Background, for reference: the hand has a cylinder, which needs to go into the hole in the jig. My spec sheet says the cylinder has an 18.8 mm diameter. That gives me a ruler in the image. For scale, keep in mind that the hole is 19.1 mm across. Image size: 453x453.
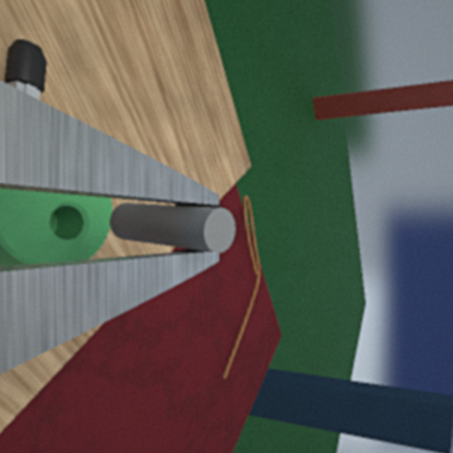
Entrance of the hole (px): (70, 222)
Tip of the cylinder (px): (127, 221)
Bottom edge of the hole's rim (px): (70, 240)
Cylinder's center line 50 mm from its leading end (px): (201, 228)
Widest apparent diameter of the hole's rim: 35 px
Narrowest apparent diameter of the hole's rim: 33 px
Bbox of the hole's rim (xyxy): [53, 205, 86, 240]
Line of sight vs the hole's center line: 37°
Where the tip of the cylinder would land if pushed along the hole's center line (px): (66, 221)
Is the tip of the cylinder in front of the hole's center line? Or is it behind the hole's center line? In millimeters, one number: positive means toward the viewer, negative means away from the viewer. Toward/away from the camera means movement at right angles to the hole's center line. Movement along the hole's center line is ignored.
+2.4
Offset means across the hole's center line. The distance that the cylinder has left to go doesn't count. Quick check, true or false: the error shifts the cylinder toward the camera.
True
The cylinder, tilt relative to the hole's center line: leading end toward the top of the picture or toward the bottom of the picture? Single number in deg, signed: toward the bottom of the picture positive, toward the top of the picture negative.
-4
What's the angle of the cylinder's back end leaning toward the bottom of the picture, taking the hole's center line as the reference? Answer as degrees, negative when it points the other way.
+4
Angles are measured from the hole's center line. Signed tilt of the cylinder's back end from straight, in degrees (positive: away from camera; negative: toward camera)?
-9°
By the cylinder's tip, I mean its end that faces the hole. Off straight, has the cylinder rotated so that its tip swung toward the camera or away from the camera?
Away from the camera
